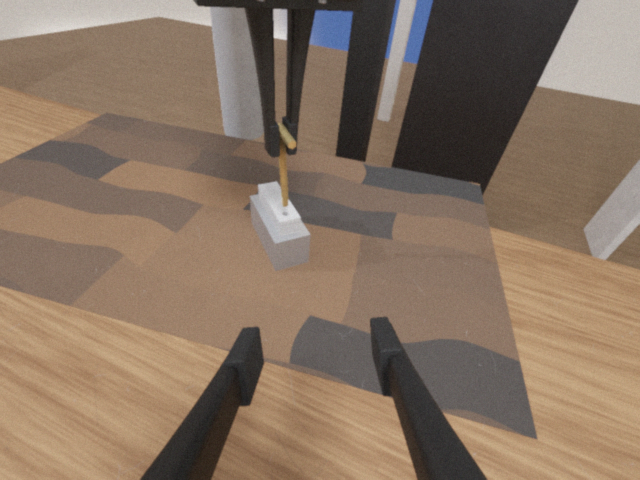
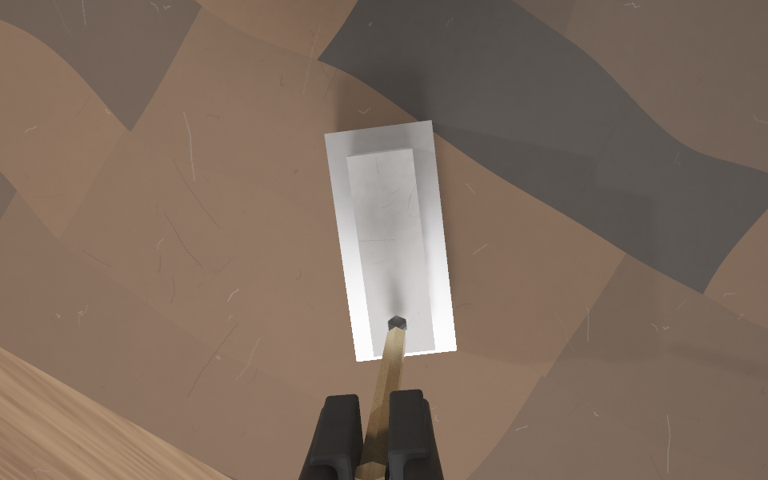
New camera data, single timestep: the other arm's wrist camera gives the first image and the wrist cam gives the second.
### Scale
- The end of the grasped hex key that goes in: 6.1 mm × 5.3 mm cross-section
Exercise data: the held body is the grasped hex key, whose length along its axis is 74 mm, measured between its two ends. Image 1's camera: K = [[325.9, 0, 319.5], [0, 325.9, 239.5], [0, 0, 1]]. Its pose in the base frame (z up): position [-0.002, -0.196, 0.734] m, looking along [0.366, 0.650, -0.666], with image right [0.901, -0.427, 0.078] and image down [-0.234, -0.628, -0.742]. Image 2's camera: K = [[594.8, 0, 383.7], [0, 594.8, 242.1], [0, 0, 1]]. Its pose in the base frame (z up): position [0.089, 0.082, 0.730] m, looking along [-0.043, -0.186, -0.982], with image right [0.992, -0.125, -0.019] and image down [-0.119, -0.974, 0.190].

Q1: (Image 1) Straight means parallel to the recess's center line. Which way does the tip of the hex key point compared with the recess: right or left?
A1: Right

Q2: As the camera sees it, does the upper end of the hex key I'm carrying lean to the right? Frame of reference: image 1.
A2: No

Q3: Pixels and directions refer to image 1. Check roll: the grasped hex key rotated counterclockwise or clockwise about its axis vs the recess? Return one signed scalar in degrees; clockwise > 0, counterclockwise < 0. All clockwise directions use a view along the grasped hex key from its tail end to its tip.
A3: +2

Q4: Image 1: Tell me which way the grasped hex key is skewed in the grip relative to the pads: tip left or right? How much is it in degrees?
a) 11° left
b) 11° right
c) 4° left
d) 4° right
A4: d

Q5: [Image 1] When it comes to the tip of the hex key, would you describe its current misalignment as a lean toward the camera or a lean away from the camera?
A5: Away

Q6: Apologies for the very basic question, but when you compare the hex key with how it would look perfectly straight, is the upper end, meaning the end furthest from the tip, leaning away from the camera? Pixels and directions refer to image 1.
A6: No
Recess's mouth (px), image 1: (285, 213)
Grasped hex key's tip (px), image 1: (285, 205)
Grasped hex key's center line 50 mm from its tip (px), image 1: (282, 154)
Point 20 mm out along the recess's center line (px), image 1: (285, 195)
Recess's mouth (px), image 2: (397, 325)
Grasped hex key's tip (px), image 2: (396, 336)
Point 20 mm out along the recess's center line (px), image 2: (397, 349)
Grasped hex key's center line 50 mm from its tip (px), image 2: (382, 425)
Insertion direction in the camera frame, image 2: [0.02, -0.19, 0.98]
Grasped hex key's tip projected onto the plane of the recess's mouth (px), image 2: (396, 325)
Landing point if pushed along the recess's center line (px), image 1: (285, 213)
